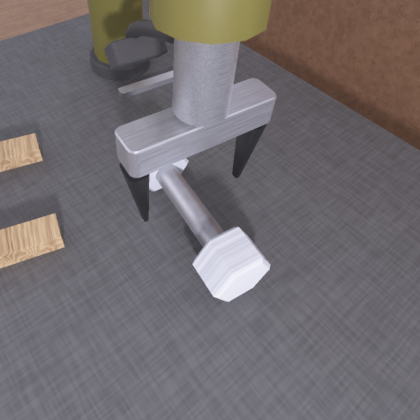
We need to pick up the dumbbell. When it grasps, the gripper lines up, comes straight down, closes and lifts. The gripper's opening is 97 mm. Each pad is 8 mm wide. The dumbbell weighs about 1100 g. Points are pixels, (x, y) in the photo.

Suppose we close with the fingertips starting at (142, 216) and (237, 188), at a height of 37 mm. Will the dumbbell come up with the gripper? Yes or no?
No
